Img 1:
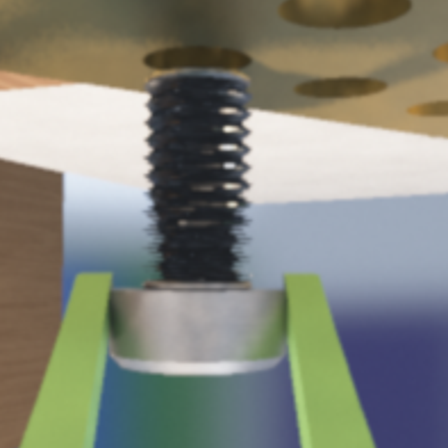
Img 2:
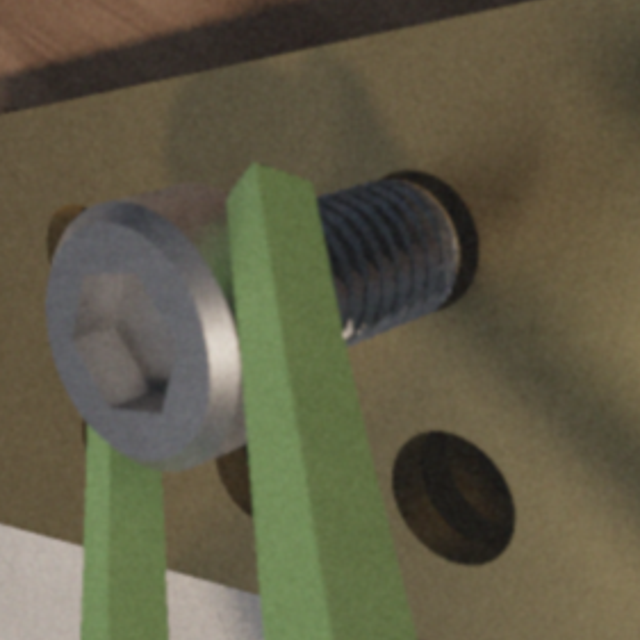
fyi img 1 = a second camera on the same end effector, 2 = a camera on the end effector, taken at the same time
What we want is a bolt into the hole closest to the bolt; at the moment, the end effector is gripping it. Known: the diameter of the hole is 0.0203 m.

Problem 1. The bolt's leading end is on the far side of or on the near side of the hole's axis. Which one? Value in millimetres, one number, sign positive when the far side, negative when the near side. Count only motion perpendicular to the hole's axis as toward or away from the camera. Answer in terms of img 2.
0.1

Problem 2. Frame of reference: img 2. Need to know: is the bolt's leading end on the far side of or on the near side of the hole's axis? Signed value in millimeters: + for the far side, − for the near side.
0.1

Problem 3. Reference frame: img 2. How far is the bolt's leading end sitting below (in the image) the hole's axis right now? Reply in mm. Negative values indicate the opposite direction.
0.1

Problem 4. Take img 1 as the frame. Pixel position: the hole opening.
[197, 61]

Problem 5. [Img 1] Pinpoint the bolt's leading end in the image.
[198, 78]

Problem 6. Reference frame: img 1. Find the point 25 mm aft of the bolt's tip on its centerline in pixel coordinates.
[197, 216]

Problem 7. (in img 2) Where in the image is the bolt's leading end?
[399, 247]

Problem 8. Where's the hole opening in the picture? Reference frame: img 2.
[414, 242]

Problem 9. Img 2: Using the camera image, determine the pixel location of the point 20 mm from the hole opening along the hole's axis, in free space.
[322, 273]

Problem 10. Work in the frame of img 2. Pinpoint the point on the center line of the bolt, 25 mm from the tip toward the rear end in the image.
[279, 288]

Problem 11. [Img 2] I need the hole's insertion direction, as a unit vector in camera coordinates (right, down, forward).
[0.75, -0.23, 0.62]

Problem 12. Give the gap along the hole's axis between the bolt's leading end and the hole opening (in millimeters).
3.3 mm

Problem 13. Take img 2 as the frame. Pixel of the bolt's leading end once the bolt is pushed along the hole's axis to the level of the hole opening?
[413, 242]

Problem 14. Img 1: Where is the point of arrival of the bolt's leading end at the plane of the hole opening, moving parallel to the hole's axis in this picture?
[198, 61]
